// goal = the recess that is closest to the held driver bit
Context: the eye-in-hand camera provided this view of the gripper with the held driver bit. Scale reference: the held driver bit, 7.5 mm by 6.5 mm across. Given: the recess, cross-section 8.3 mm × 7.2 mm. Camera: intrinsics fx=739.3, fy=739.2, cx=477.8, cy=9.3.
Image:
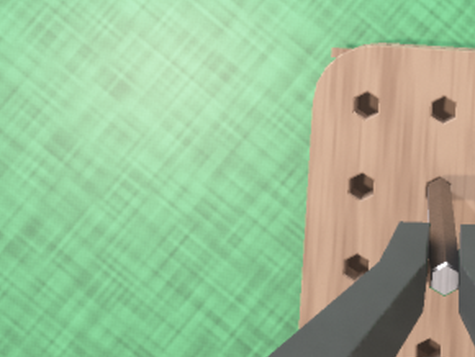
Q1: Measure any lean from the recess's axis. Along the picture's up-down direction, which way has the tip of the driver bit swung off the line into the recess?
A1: Upward
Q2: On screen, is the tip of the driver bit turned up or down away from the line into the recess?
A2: up
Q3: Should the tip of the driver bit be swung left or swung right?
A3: It should be swung right.
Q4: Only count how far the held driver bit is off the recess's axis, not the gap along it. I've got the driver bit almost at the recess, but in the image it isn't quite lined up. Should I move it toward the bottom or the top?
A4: bottom
